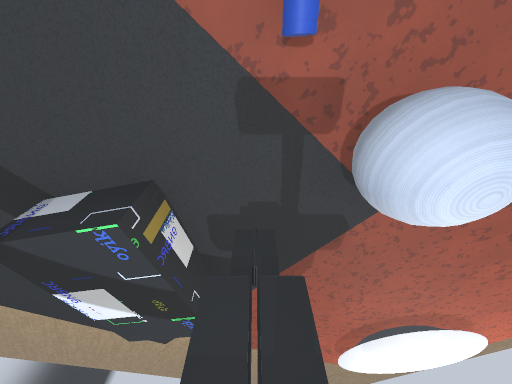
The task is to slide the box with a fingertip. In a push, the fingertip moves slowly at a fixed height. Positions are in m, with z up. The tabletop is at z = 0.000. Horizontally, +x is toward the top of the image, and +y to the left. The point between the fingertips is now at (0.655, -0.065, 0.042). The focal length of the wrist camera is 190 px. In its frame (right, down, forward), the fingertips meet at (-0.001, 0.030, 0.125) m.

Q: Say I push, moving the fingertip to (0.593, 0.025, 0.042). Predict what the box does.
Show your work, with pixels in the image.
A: The push goes from (254, 237) to (148, 287).
In the image, it goes mostly left.
The center of mass is at (139, 276). Projected to the push's height, it's at (128, 295).
The push's line passes through the center of mass.
Pushing left, through the center of mass, slides it with almost no turn.
Answer: It slides along with almost no turn.

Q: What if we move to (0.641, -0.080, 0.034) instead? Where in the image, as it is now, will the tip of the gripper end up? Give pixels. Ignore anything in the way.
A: (276, 242)

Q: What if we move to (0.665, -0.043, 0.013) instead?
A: (226, 198)

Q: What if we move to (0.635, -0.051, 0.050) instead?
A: (234, 266)
